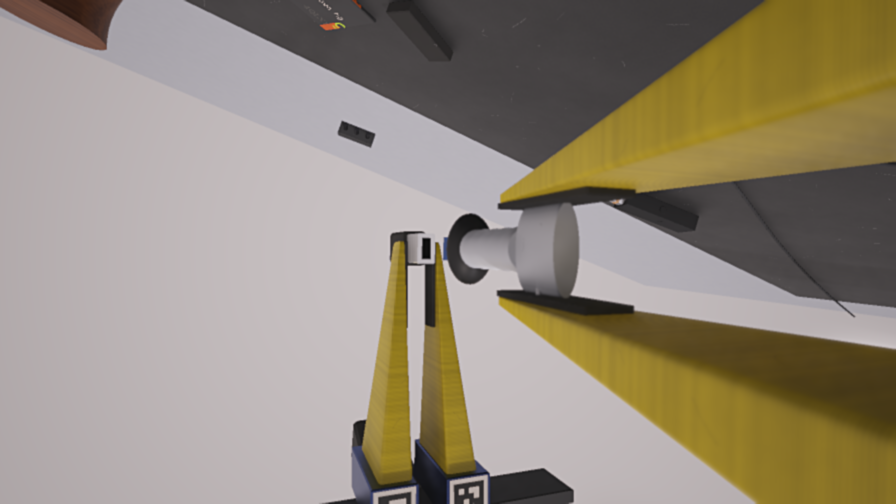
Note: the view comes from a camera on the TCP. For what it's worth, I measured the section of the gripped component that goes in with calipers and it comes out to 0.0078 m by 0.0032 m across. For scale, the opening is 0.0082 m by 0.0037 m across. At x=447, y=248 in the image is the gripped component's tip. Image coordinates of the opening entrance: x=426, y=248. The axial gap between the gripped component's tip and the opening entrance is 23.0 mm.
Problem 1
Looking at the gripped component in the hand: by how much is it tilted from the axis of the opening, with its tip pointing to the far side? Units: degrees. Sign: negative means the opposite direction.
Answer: 0.0

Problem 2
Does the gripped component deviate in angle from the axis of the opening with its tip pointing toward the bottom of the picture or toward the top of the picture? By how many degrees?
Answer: 0.0 degrees

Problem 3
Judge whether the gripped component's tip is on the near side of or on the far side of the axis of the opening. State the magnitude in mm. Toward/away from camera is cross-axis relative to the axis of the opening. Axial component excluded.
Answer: far side, 0.2 mm

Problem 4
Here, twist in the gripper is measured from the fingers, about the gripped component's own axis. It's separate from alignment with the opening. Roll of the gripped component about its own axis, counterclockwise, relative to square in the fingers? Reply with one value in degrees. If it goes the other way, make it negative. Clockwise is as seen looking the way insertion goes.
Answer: 0.0

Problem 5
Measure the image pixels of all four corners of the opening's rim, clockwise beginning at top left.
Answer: x=421, y=237, x=431, y=237, x=430, y=259, x=421, y=259

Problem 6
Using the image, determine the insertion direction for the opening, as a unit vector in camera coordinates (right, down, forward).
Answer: [-0.33, -0.01, 0.94]

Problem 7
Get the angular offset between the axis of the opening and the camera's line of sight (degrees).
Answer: 17.5 degrees

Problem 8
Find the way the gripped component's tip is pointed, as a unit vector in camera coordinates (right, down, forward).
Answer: [-0.33, -0.01, 0.94]

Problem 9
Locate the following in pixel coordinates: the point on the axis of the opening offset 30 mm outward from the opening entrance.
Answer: x=454, y=248

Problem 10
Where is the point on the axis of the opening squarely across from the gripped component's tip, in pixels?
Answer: x=446, y=248

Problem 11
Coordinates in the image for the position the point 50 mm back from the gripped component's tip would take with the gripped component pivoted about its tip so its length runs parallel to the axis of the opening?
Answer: x=519, y=249

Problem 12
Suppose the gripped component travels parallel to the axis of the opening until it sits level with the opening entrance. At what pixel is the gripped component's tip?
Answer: x=426, y=248

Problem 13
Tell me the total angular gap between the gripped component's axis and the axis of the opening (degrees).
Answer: 0.0 degrees
